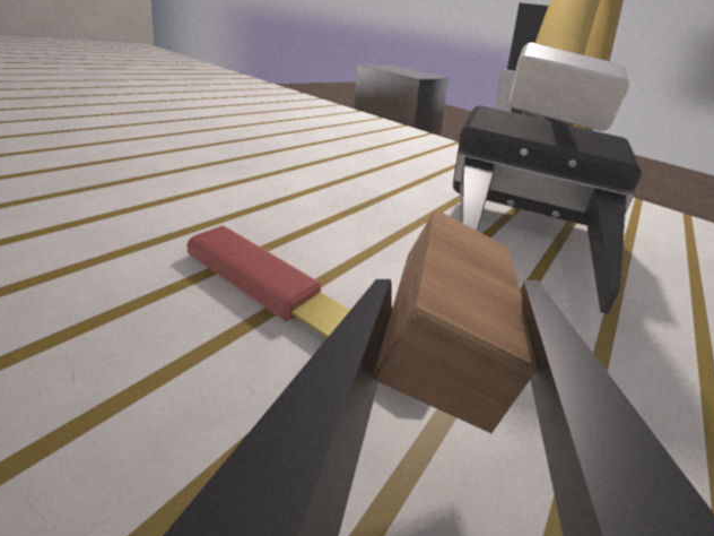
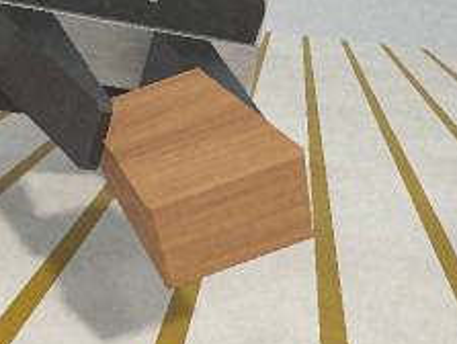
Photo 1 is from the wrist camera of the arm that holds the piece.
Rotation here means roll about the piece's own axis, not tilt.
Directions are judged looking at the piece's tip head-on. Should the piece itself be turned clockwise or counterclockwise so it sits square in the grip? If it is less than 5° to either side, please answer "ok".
clockwise
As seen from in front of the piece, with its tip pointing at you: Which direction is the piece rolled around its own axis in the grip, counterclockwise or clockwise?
counterclockwise
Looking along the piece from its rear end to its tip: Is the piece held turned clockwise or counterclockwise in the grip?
clockwise
